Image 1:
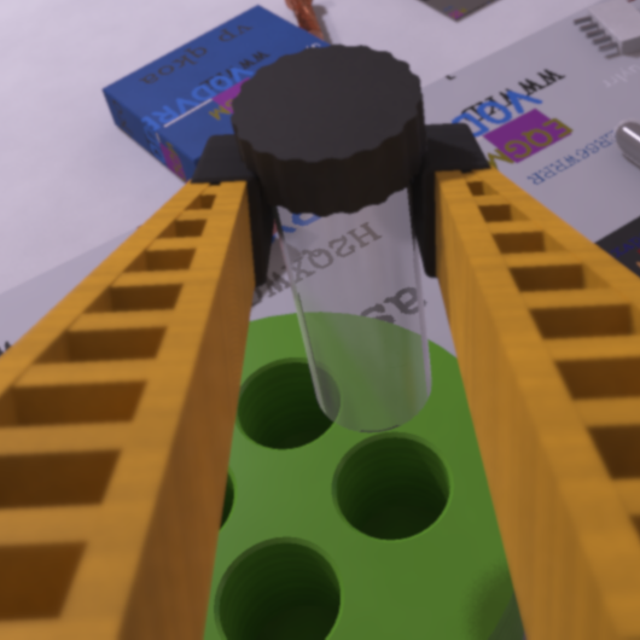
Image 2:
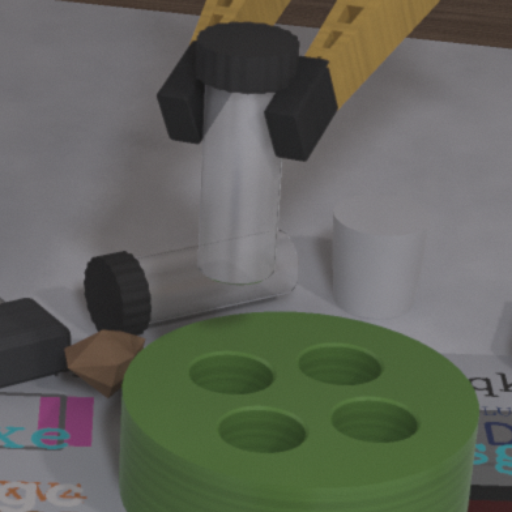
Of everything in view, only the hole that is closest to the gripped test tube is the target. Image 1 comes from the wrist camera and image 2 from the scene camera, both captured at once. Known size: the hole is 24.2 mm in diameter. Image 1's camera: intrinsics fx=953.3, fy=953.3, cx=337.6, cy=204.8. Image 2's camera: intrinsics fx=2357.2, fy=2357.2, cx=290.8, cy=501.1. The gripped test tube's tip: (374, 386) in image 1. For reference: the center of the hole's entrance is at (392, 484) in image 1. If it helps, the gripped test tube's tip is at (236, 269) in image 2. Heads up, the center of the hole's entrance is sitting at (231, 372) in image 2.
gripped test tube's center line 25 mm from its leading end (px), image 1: (359, 298)
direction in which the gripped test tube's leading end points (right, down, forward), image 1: [0.13, 0.73, 0.67]
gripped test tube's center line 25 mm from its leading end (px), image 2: (240, 186)
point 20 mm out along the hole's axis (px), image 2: (235, 310)
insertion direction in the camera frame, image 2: [-0.07, 0.85, 0.53]
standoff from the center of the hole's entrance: 33 mm
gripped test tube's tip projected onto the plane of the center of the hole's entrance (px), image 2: (229, 373)
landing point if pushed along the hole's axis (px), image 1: (391, 480)
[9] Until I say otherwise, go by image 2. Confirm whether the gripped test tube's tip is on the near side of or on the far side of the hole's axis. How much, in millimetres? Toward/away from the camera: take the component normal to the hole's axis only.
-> 1 mm to the near side
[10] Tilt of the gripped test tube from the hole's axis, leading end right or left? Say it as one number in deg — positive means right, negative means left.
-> 1
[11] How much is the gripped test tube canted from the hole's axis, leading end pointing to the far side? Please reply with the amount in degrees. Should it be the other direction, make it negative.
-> 0
